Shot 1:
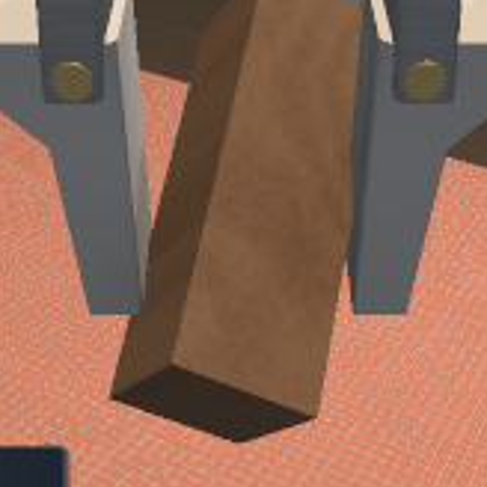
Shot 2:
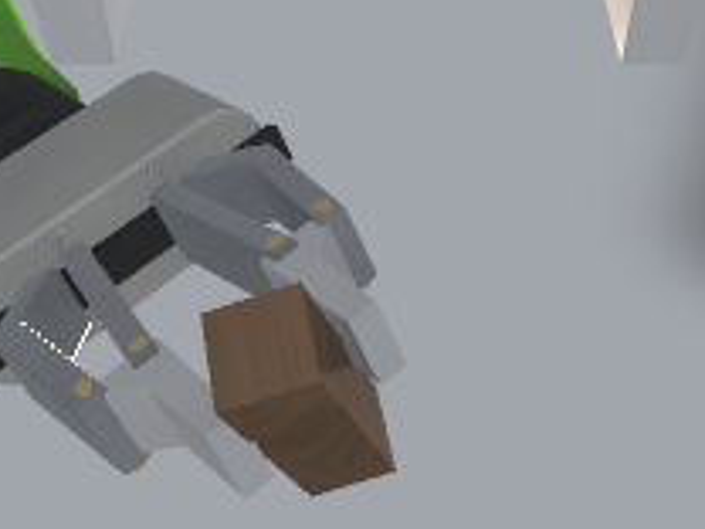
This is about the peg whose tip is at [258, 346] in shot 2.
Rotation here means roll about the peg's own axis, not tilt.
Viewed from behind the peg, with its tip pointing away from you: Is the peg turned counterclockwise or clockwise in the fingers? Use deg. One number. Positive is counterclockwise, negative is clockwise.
+29

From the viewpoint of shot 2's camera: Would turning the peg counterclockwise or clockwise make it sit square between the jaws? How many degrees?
counterclockwise, 29 degrees
